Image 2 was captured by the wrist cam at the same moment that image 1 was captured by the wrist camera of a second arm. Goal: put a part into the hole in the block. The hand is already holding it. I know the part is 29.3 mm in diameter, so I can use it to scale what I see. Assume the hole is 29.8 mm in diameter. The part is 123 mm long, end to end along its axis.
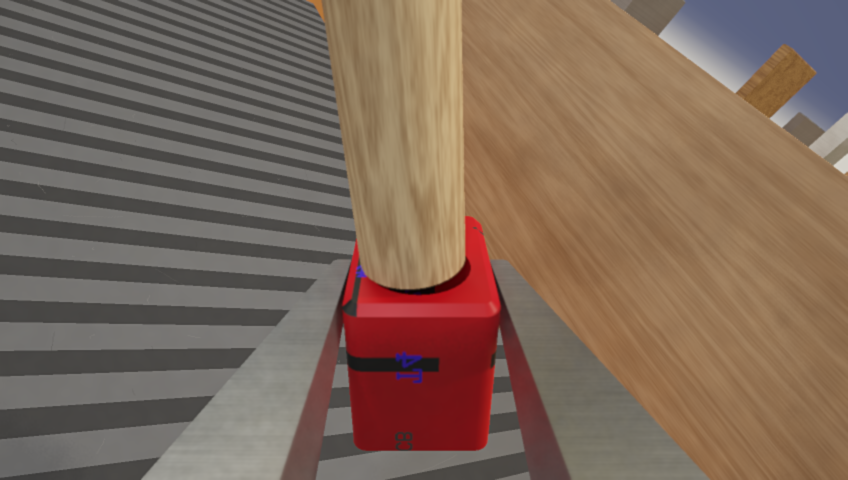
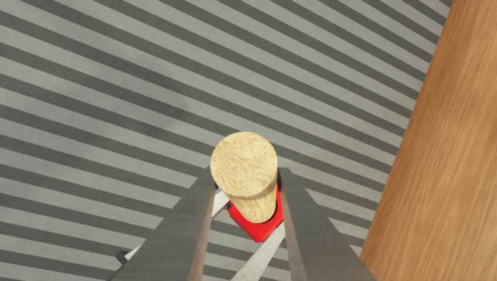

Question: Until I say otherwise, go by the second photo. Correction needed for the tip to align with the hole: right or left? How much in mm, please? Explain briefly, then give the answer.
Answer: Tip at (257, 204), hole at (259, 205)
Gap along the axis ≈ 3.8 mm
Pushed straight in, it lands at (257, 205)
Its miss has a component of 2.7 px left
Scale that way ≈ 1.21 px/mm
Offset = 2.7 / 1.21 = 2.2 mm
So: Right, 2.2 mm

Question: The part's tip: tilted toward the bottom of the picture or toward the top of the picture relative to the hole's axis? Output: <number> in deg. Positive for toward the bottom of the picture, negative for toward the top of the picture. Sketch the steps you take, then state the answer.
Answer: Tip at (257, 204)
50 mm back along its center line: (253, 193)
If it were straight, that would be at (260, 193)
The difference has a component of 0.2 px toward the bottom of the picture
At about 1.51 px/mm, that's 0.2 / 1.51 = 0.1 mm
Its tail end leans asin(0.1 / 50) = 0° that way
So: 0

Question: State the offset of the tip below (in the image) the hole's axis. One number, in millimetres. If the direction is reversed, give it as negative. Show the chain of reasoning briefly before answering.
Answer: Tip at (257, 204), hole at (259, 205)
Gap along the axis ≈ 3.8 mm
Pushed straight in, it lands at (257, 205)
Its miss has a component of 0.2 px toward the top of the picture
Scale that way ≈ 1.23 px/mm
Offset = 0.2 / 1.23 = 0.2 mm
So: -0.2
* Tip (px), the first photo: (412, 256)
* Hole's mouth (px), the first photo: (418, 265)
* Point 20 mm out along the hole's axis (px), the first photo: (418, 201)
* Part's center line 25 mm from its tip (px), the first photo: (406, 175)
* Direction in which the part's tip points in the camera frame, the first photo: [0.06, 0.84, 0.54]
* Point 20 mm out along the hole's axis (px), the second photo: (261, 201)
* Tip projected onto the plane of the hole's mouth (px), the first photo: (412, 268)

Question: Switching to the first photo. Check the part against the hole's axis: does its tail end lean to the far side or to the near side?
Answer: Near side

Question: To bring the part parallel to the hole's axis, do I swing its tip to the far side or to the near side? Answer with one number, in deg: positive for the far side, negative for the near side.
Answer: -4
